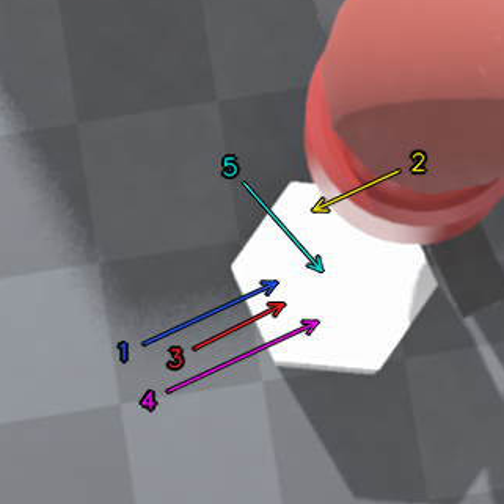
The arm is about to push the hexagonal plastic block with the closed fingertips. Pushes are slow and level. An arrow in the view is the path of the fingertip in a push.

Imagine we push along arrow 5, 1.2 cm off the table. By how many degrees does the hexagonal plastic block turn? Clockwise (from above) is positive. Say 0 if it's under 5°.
0
